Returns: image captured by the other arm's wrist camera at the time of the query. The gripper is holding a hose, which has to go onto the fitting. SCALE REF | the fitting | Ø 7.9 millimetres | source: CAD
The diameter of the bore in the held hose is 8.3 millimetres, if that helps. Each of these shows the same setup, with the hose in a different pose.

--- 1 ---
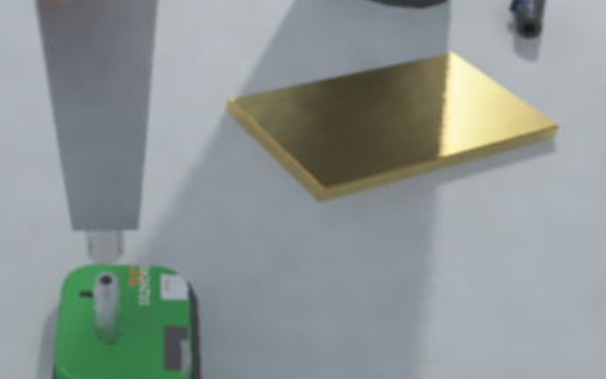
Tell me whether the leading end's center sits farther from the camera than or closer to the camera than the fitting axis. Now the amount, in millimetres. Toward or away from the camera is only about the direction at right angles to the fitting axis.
0.0 mm
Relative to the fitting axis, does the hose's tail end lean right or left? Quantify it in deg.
0 deg
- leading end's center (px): (105, 252)

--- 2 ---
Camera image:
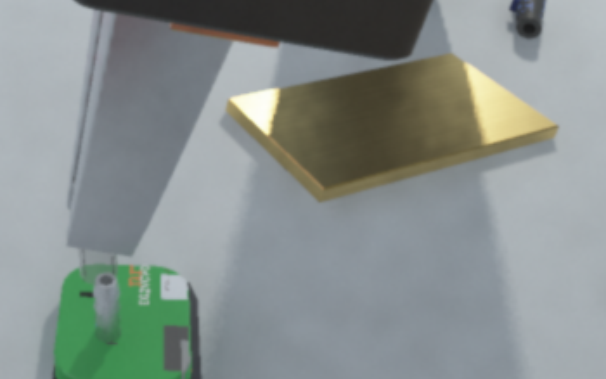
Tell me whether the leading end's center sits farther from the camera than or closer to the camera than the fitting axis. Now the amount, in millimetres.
closer, 4.7 mm
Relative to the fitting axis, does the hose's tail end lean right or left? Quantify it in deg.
left, 1 deg
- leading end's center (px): (99, 272)

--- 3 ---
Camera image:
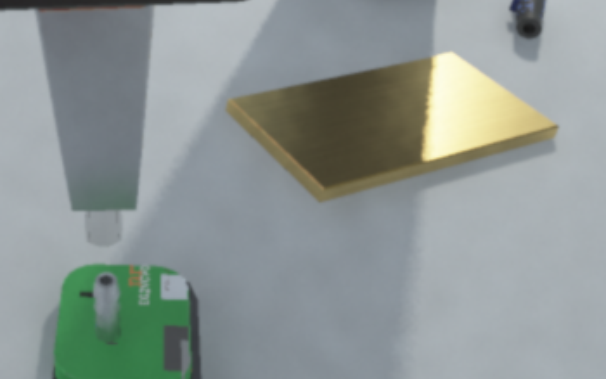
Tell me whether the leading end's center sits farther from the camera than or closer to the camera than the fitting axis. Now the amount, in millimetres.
farther, 5.6 mm
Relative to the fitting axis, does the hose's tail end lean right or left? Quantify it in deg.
0 deg
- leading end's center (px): (103, 236)

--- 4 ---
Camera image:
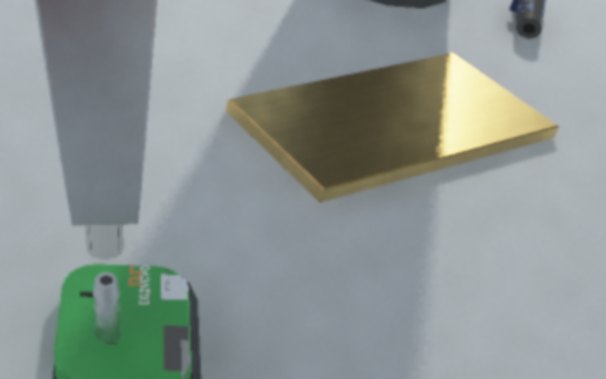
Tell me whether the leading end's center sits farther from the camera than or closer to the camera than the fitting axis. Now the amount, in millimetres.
0.0 mm
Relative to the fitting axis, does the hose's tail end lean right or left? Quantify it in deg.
0 deg
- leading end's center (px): (104, 247)

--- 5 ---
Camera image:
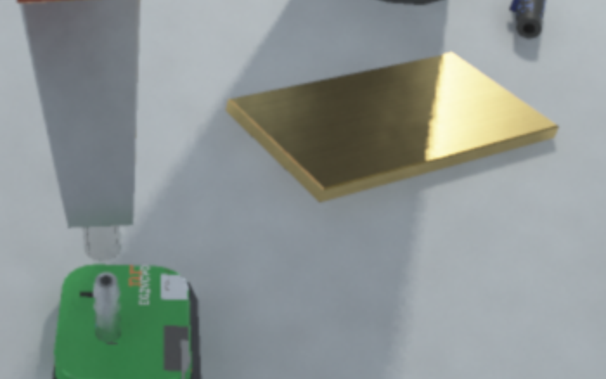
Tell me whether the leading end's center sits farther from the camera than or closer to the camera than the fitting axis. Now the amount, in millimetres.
farther, 3.6 mm
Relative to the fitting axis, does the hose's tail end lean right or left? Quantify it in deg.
left, 2 deg
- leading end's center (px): (102, 249)

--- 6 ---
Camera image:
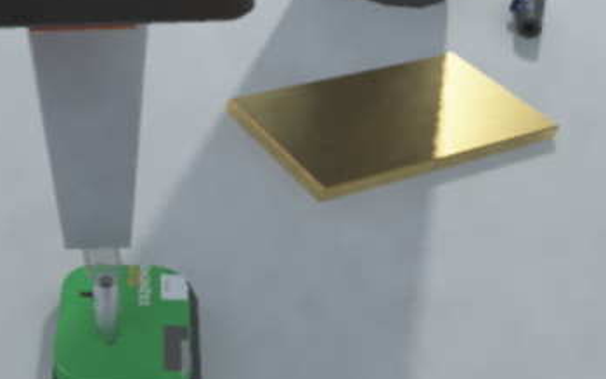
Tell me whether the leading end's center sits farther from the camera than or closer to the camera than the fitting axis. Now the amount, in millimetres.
closer, 1.3 mm
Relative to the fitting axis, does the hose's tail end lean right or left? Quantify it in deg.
left, 8 deg
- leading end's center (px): (105, 272)

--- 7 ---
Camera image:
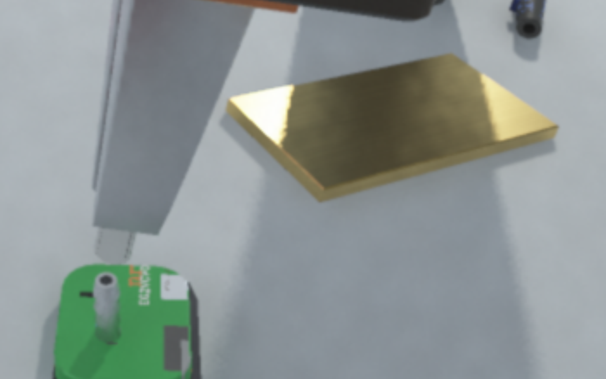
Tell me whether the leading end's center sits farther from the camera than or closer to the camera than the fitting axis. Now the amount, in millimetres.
closer, 0.4 mm
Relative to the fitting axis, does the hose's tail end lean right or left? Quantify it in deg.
right, 12 deg
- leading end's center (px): (112, 251)

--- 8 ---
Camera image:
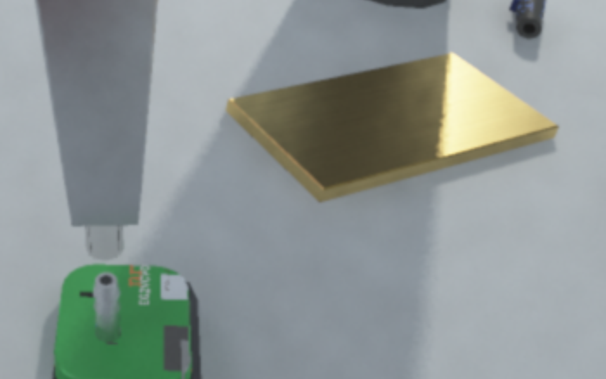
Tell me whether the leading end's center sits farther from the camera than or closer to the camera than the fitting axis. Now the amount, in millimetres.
closer, 0.1 mm
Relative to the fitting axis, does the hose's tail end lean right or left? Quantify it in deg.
0 deg
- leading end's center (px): (104, 247)
